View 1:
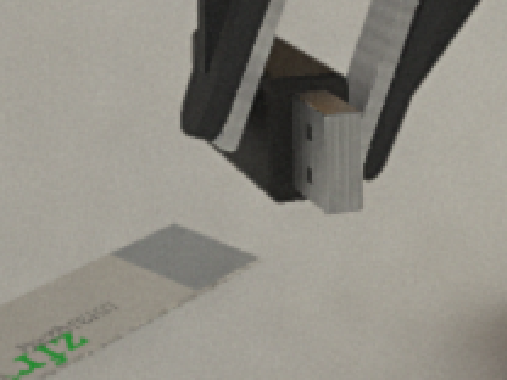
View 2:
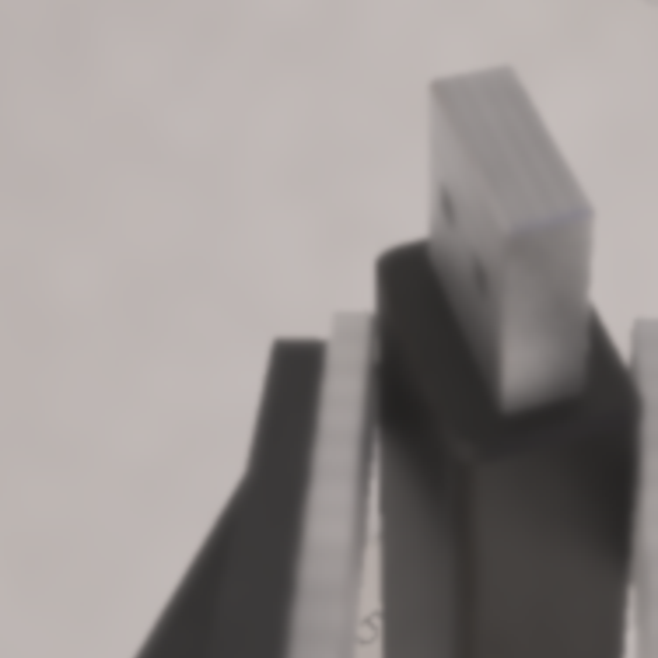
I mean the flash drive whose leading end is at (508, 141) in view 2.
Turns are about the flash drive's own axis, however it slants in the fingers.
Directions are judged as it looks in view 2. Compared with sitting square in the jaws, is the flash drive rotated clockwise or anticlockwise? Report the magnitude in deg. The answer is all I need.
Anticlockwise, 20°
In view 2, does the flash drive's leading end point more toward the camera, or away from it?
Toward
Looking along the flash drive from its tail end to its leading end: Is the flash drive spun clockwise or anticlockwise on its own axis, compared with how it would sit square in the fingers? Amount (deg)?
Clockwise, 20°
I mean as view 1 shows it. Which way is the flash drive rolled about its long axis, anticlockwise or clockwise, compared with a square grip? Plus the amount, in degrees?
Anticlockwise, 20°
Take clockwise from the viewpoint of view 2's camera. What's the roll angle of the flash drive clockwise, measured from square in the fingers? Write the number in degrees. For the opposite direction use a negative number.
-20
